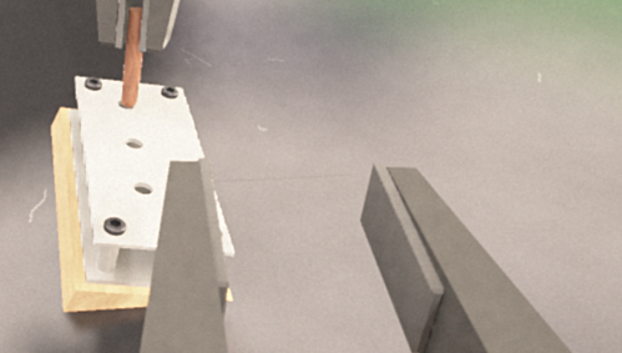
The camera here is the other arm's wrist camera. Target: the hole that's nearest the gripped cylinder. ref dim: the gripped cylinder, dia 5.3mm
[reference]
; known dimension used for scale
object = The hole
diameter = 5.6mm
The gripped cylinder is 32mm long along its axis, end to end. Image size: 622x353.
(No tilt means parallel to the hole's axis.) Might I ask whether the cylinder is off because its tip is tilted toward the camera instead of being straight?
Yes
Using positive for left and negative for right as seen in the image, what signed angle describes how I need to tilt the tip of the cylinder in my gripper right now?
7°
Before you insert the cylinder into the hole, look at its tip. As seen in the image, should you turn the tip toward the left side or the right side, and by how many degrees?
The left side, 7 degrees
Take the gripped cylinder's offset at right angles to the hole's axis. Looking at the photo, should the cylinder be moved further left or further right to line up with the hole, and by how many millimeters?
Further left, 1.0 mm
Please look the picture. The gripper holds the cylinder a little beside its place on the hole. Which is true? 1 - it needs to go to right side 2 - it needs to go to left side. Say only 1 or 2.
2
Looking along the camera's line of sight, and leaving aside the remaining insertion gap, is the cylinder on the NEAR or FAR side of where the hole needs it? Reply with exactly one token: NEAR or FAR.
NEAR
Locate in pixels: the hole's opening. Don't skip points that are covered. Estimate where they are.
(126, 104)
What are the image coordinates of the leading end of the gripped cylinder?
(128, 106)
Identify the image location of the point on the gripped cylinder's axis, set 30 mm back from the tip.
(137, 15)
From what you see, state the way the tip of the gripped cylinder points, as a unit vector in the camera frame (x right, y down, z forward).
[-0.08, 0.91, 0.41]
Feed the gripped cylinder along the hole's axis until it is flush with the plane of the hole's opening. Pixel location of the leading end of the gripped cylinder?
(128, 107)
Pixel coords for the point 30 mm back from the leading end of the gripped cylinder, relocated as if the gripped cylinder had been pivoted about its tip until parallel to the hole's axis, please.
(147, 22)
